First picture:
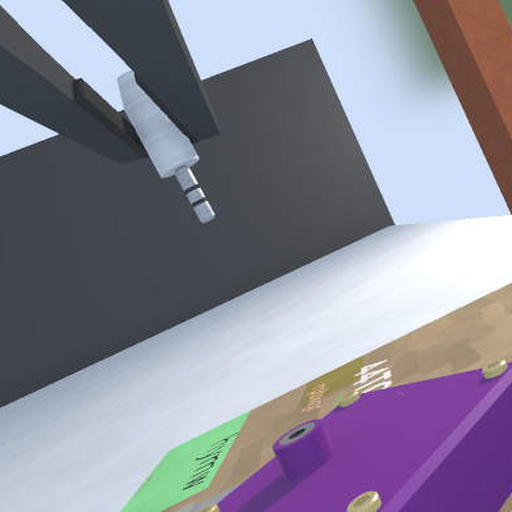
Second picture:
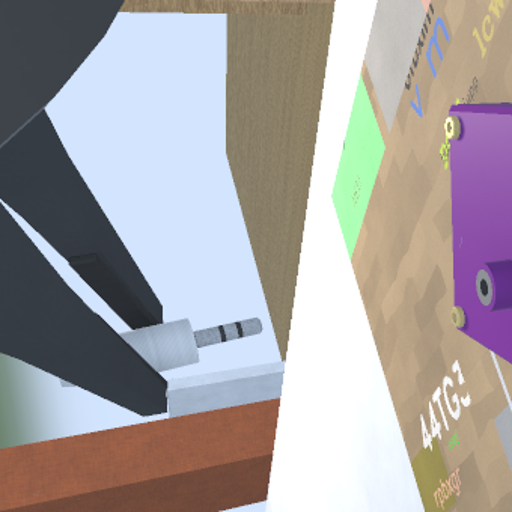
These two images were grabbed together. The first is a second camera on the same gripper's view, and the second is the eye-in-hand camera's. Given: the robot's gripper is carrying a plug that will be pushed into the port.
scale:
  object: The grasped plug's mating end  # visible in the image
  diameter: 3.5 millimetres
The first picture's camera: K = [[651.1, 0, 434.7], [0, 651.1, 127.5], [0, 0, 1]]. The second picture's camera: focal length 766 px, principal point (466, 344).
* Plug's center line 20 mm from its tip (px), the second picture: (162, 347)
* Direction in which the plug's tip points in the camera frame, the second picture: [0.87, -0.24, 0.42]
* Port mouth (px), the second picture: (484, 287)
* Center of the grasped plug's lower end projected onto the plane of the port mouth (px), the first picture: (298, 429)
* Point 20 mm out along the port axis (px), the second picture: (404, 298)
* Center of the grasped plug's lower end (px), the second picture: (260, 324)
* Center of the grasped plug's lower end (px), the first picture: (209, 220)
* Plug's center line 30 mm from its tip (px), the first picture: (148, 108)
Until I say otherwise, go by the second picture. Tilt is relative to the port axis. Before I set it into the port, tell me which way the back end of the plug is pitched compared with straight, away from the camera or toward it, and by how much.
Toward the camera by 2°
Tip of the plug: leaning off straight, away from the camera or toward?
Away
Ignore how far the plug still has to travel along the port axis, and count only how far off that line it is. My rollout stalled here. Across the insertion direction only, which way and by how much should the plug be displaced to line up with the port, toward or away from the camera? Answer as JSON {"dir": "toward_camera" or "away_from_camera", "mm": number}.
{"dir": "toward_camera", "mm": 2.4}
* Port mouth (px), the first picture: (297, 433)
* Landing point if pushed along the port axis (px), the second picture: (480, 293)
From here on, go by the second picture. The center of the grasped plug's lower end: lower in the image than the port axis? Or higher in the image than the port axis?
Lower
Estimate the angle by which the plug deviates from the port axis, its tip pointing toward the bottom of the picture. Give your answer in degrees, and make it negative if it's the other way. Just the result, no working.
-5
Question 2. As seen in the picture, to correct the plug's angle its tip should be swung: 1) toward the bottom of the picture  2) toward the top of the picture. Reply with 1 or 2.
1
